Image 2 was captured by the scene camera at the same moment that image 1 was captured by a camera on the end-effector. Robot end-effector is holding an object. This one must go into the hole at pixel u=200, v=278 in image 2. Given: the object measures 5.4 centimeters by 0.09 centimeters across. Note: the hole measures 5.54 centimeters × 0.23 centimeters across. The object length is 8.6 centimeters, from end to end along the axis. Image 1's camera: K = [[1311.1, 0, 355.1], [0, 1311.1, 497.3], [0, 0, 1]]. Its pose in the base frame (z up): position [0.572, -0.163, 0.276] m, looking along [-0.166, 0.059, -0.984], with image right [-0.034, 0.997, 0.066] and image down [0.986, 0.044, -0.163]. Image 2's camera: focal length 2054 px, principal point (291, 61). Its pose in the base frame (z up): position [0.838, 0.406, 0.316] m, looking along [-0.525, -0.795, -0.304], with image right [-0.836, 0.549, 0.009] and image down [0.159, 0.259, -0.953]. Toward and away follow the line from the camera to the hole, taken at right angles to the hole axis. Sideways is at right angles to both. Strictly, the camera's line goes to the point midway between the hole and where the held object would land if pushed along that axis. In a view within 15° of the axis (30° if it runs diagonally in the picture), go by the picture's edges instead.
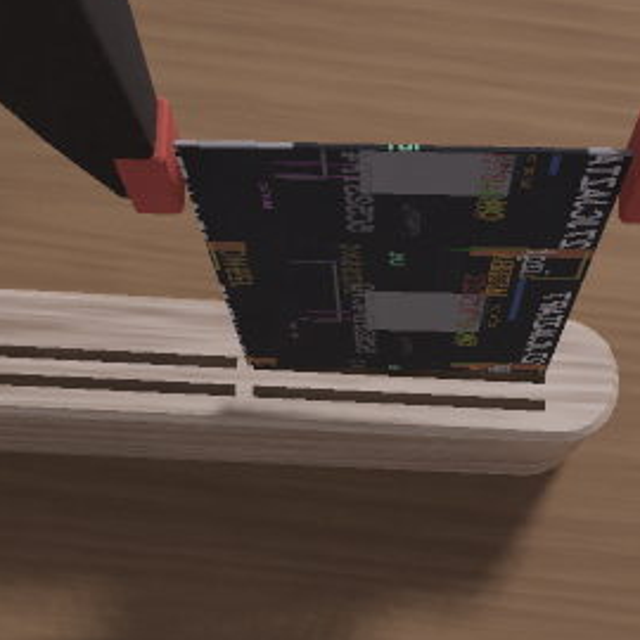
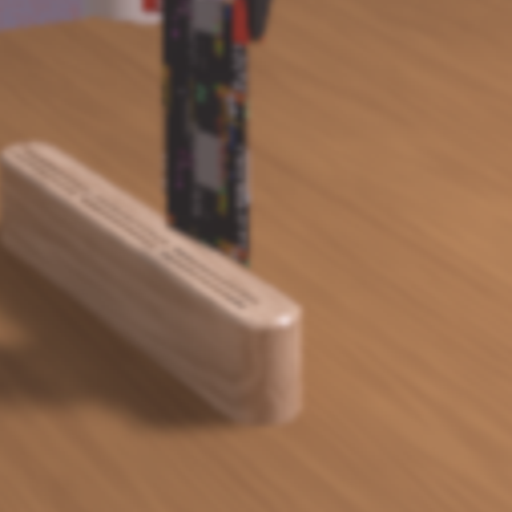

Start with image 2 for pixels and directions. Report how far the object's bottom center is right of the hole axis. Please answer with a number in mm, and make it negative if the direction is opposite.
2.0
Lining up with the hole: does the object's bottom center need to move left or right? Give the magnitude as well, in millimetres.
2.0 mm left
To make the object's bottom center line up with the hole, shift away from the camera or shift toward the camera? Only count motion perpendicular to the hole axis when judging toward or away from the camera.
Toward
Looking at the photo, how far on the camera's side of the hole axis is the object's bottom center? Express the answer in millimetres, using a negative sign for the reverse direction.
-3.2
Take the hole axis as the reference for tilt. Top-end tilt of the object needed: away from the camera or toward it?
The top end needs tilting 5° toward the camera.
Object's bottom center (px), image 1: (396, 367)
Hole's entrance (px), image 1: (399, 398)
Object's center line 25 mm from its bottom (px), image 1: (397, 321)
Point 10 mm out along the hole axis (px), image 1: (405, 385)
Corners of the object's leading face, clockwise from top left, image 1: (255, 361), (537, 368), (537, 373), (255, 366)
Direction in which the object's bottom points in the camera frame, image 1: [0.02, 0.20, 0.98]
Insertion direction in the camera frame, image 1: [-0.07, 0.16, 0.98]
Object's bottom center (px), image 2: (206, 247)
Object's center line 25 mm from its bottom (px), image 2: (204, 175)
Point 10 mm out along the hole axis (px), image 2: (200, 250)
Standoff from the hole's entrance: 9.8 mm
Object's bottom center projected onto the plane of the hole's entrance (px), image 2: (206, 274)
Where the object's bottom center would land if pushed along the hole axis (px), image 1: (391, 380)
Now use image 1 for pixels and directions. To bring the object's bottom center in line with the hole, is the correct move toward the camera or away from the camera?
Toward
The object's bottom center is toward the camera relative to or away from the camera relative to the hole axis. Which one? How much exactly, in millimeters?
2.6 mm away
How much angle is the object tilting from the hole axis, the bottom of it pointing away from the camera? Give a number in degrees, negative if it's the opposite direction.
0
